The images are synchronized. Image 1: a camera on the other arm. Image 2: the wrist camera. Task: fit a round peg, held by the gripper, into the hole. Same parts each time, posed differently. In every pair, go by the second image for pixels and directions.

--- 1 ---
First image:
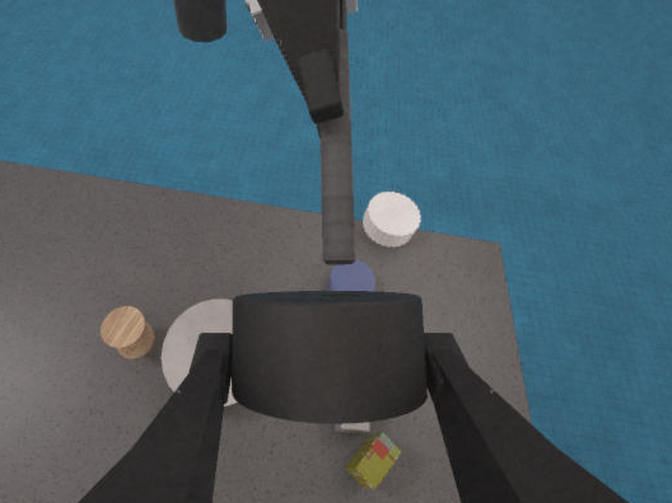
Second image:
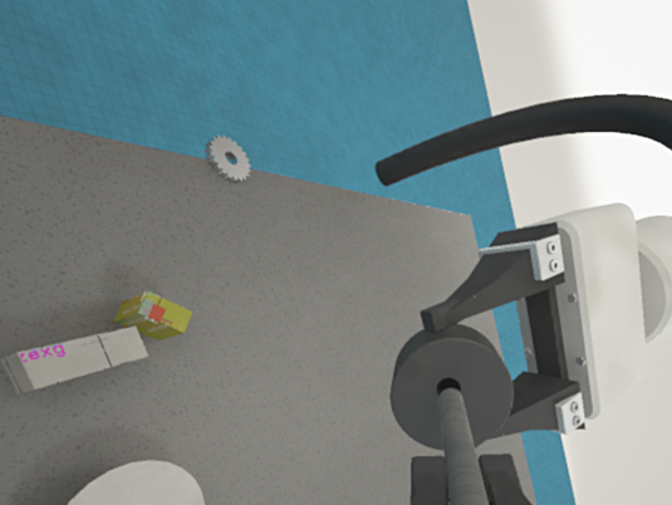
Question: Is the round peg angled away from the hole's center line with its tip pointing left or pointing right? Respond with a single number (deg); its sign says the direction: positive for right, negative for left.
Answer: 0
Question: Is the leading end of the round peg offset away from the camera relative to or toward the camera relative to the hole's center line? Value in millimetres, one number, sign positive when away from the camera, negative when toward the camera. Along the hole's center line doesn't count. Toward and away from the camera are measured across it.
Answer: 0.0
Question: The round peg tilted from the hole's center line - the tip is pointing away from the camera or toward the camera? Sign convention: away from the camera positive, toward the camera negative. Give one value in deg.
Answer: 0

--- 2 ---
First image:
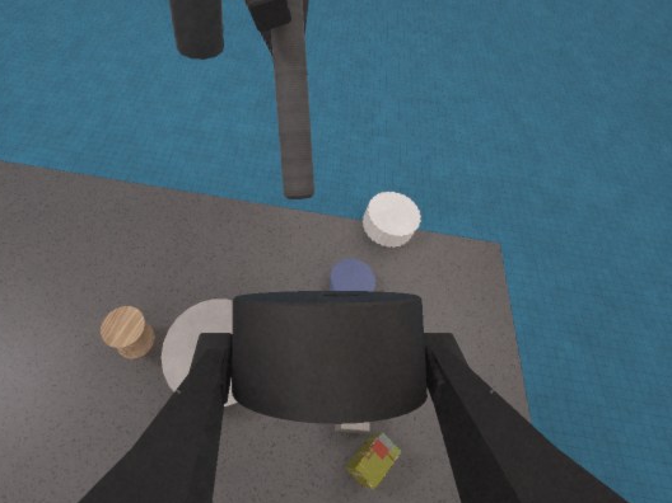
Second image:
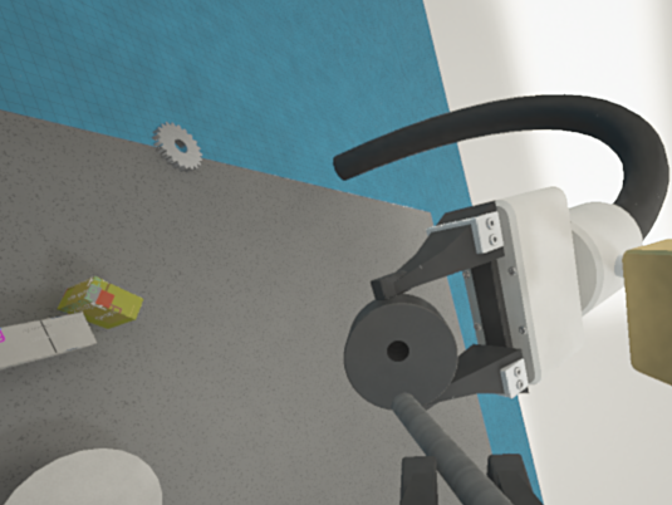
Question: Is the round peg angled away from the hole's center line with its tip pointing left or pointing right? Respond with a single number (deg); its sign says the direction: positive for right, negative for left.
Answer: -17
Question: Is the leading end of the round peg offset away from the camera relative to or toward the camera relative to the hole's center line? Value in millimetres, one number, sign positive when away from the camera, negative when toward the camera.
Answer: 11.0
